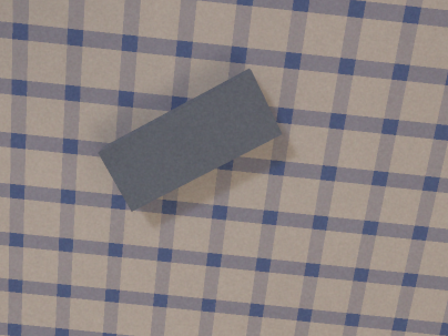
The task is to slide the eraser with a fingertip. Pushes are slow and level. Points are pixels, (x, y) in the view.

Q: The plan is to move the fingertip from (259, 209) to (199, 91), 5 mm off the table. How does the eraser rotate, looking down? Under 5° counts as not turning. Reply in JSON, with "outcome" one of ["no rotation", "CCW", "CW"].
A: {"outcome": "CCW"}
